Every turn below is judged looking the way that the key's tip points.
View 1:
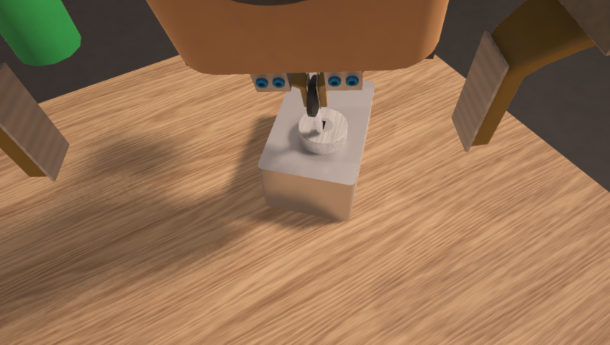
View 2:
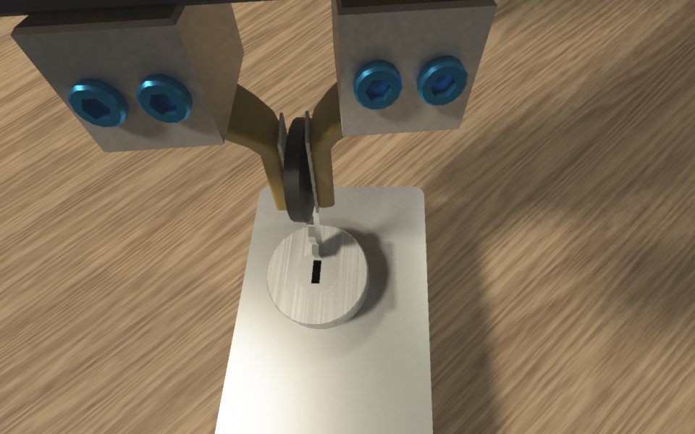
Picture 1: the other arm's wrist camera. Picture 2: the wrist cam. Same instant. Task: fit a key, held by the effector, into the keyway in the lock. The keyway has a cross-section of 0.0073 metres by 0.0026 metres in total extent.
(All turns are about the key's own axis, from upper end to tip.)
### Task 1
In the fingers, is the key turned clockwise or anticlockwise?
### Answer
Clockwise

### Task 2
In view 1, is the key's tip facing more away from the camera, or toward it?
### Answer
Away
